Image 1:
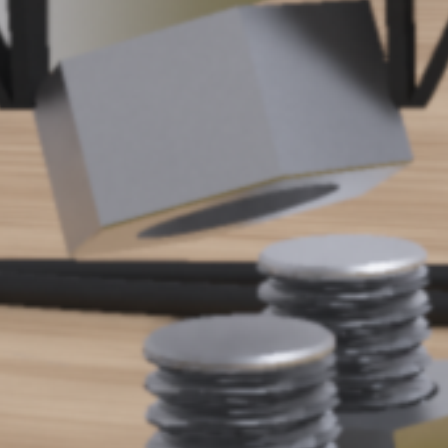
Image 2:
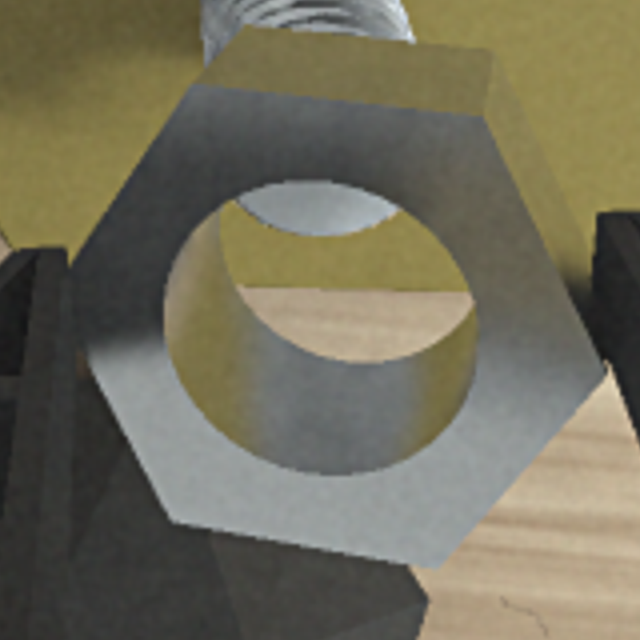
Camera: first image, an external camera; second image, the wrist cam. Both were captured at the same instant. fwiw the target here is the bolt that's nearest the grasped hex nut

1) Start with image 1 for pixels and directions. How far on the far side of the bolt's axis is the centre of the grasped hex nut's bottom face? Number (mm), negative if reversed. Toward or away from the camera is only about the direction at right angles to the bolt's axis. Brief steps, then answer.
Image 1: leading end at (237, 211), bolt at (238, 335)
Image 2: leading end at (352, 237), bolt at (328, 148)
Let g be the gap along the axis, d the offset away from image 1's camera, and s the offset to the right in image 1
s ≈ 0.4 mm
In image 1 it looks 12.3 mm out along the axis: 0.97 g + 0.23 d = 12.3
In image 2 it looks 7.0 mm out along the axis: 0.55 g - 0.83 d = 7.0
Solving: g = 12.7 mm, d = 0.0 mm
=> 0.0

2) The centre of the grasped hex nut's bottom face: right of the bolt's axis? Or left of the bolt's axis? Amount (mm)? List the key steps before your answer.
Leading end at (237, 211), bolt at (238, 335)
Gap along the axis ≈ 12.7 mm
Pushed straight on, it lands at (242, 335)
Its miss has a component of 3.8 px right
Scale that way ≈ 10.01 px/mm
Offset = 3.8 / 10.01 = 0.4 mm
=> Right, 0.4 mm

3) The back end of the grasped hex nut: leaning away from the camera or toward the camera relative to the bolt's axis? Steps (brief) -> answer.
If it were straight, the grasped hex nut would be seen about 79° from end-on
It's seen about 96° from end-on
Its back end leans 96 - 79 = 17° away from the camera, so its leading end points toward the camera
=> Away

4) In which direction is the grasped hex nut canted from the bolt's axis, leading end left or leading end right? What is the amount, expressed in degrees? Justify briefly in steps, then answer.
Leading end at (237, 211)
10 mm back along its center line: (212, 115)
If it were straight, that would be at (234, 113)
The difference has a component of 21.3 px left
At about 10.04 px/mm, that's 21.3 / 10.04 = 2.1 mm
Its back end leans asin(2.1 / 10) = 12° that way, so its leading end points right
=> Right, 12°
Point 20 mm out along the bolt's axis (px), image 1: (231, 139)
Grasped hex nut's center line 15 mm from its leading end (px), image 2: (322, 319)
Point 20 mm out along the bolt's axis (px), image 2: (360, 297)
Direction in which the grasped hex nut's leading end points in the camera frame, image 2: [0.24, -0.24, 0.94]
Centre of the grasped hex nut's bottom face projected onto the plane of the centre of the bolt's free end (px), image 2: (333, 148)

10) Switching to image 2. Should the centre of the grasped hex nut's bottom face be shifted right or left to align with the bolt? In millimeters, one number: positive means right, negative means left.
-0.4

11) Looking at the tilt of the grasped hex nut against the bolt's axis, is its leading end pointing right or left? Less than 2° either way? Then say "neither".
Right

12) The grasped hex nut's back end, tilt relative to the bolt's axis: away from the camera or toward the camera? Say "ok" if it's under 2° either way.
Toward

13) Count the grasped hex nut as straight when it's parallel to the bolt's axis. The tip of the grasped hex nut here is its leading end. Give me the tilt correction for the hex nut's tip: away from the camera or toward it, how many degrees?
Toward the camera, 17°
